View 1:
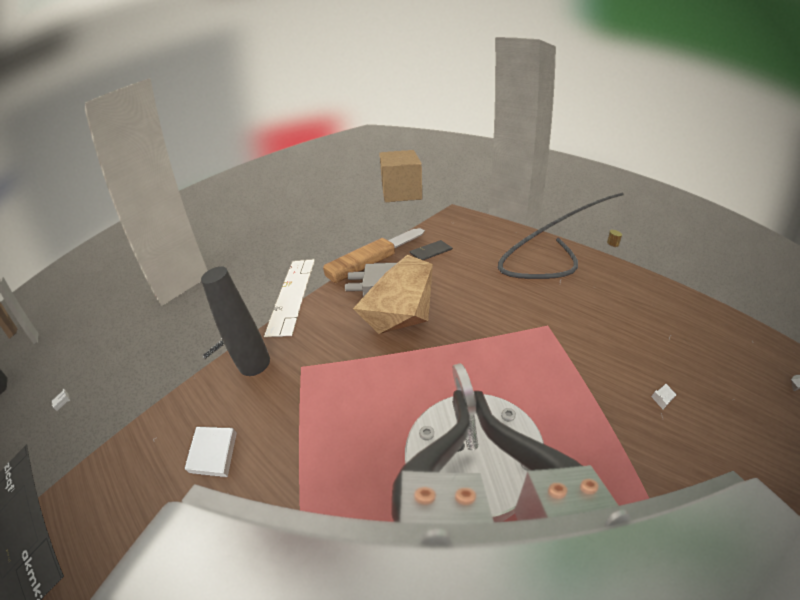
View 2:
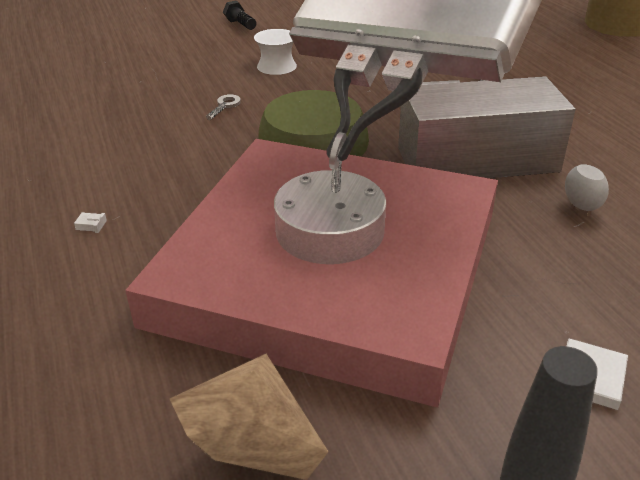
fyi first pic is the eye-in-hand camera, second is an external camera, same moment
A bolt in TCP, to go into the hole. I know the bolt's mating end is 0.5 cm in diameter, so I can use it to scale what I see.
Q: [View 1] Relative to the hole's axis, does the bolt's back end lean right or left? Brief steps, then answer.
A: Leading end at (472,446)
30 mm back along its center line: (464,392)
If it were straight, that would be at (483,407)
The difference has a component of 21.4 px left
At about 2.88 px/mm, that's 21.4 / 2.88 = 7.4 mm
Its back end leans asin(7.4 / 30) = 14° that way, so its leading end points right
Answer: Left
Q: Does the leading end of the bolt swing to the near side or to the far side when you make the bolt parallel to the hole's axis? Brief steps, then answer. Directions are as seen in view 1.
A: Leading end at (472,446)
30 mm back along its center line: (464,392)
If it were straight, that would be at (483,407)
The difference has a component of 13.7 px to the far side
At about 2.36 px/mm, that's 13.7 / 2.36 = 5.8 mm
Its back end leans asin(5.8 / 30) = 11° that way, so its leading end points to the near side
Answer: Far side
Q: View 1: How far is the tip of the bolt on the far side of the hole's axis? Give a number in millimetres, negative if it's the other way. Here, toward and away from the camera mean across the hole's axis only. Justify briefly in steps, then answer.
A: View 1: leading end at (472,446), hole at (458,445)
View 2: leading end at (335,189), hole at (340,205)
Let g be the gap along the axis, d the offset away from view 1's camera, and s the offset to the right in view 1
s ≈ 6.1 mm
In view 1 it looks 0.6 mm out along the axis: 0.45 g + 0.89 d - 0.04 s = 0.6
In view 2 it looks 8.8 mm out along the axis: 0.82 g - 0.4 d + 0.41 s = 8.8
Solving: g = 6.5 mm, d = -2.4 mm
Answer: -2.4
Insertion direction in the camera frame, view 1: [0.06, 0.78, 0.62]
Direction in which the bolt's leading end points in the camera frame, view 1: [0.23, 0.90, 0.38]
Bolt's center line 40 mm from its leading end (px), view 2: (338,139)
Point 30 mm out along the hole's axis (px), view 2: (340,157)
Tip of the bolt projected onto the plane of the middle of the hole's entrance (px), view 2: (335,199)
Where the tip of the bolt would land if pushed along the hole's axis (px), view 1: (470,453)
